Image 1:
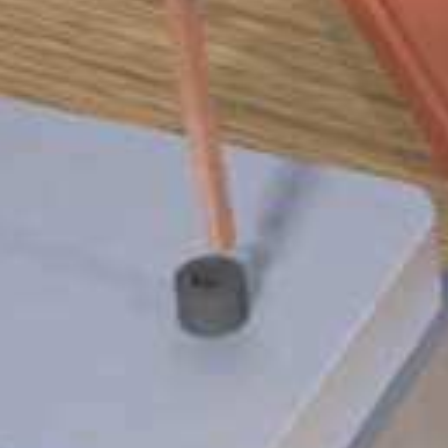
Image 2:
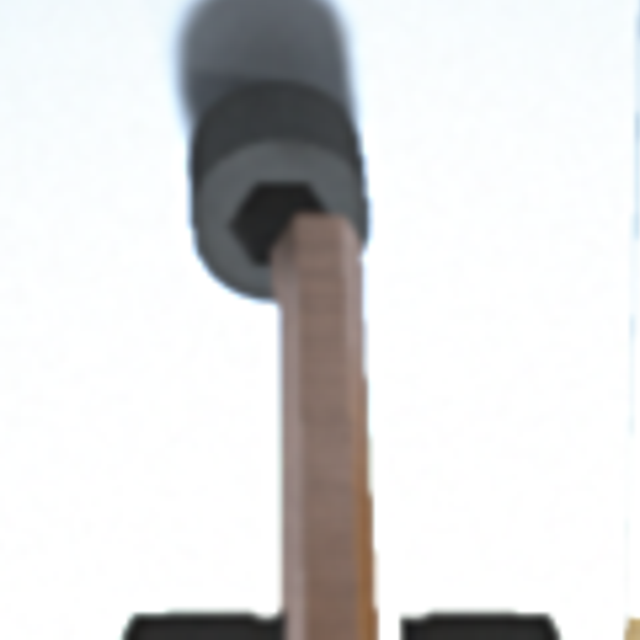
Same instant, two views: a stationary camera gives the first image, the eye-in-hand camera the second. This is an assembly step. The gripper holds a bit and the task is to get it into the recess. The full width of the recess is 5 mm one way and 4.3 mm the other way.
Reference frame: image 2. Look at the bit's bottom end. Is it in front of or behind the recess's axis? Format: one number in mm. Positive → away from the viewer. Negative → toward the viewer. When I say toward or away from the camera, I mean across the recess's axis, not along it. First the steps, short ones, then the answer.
Image 2: tip at (319, 247), recess at (281, 224)
Image 1: tip at (222, 245), recess at (209, 276)
Let g be the gap along the axis, d the offset away from image 2's camera, and s the offset to the right in image 2
s ≈ 1.6 mm
In image 2 it looks 1.1 mm out along the axis: 0.49 g + 0.87 d - 0.01 s = 1.1
In image 1 it looks 3.5 mm out along the axis: 0.8 g - 0.54 d - 0.25 s = 3.5
Solving: g = 4.2 mm, d = -1.1 mm
Answer: -1.1
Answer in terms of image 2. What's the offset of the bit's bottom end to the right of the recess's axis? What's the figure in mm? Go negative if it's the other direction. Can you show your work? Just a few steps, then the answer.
Tip at (319, 247), recess at (281, 224)
Gap along the axis ≈ 4.2 mm
Pushed straight in, it lands at (314, 201)
Its miss has a component of 35.4 px to the right
Scale that way ≈ 22.12 px/mm
Offset = 35.4 / 22.12 = 1.6 mm
Answer: 1.6
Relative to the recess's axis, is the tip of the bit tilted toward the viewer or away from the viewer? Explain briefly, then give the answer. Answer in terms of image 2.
If it were straight, the bit would be seen about 29° from end-on
It's seen about 31° from end-on
Its back end leans 31 - 29 = 2° away from the viewer, so its tip points toward the viewer
Answer: Toward
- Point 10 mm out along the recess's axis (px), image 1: (201, 208)
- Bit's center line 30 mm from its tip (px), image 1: (186, 32)
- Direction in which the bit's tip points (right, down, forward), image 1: [0.04, 0.80, 0.60]
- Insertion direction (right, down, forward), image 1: [-0.01, 0.81, 0.59]
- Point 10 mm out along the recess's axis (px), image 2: (291, 339)
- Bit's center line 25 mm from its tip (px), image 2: (328, 585)
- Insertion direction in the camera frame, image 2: [-0.06, -0.30, 0.95]
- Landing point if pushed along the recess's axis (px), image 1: (225, 273)
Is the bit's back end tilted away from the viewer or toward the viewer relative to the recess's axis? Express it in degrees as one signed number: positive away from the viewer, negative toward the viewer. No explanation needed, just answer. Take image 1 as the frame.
0
